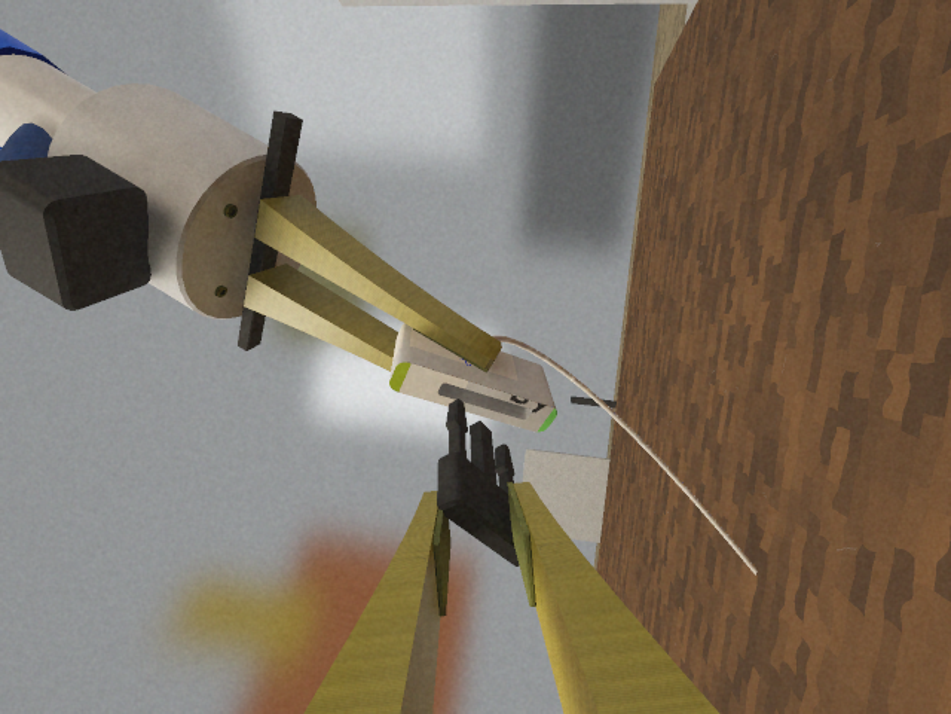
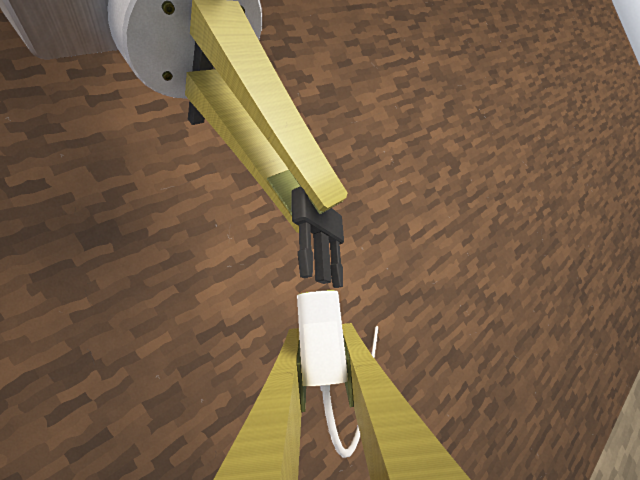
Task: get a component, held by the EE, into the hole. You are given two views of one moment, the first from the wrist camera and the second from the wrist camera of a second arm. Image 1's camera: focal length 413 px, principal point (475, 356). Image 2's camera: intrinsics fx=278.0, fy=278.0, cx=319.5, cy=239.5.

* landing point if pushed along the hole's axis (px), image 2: (325, 305)
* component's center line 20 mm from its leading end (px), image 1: (484, 475)

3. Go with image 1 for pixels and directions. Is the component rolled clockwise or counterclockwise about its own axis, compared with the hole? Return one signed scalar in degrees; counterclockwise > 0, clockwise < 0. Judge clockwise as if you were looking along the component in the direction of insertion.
-31

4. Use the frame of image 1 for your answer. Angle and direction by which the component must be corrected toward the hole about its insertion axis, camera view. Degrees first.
31° counterclockwise
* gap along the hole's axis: 10 mm
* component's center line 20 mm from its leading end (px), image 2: (321, 241)

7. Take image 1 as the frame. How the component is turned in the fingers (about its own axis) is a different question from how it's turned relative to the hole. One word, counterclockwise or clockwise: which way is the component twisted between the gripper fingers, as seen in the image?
counterclockwise

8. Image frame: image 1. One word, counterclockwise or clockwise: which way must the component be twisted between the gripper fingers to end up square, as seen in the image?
clockwise

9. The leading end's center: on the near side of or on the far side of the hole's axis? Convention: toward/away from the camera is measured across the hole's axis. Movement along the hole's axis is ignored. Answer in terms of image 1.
far side

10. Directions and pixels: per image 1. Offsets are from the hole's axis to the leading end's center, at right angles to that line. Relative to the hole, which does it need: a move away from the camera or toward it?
toward
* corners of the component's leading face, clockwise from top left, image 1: (447, 404), (458, 398), (509, 448), (499, 453)
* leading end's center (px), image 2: (323, 282)
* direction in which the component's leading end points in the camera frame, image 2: [0.05, 0.93, -0.36]
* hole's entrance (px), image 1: (486, 402)
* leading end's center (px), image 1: (480, 427)
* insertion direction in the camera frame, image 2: [0.09, 0.93, -0.36]
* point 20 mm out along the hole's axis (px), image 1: (491, 443)

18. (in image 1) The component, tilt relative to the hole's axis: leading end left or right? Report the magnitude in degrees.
right, 1°
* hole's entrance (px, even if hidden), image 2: (318, 306)

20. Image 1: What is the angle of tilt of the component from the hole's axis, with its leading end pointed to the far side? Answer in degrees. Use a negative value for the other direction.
-2
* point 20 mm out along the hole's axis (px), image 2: (314, 263)
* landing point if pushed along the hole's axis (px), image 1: (478, 407)
